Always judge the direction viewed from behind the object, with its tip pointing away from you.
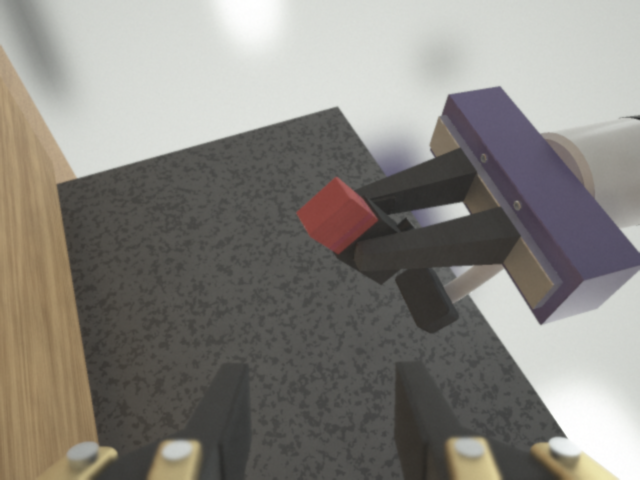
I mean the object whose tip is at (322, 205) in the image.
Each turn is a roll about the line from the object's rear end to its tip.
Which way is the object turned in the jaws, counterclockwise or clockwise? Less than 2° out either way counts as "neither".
clockwise
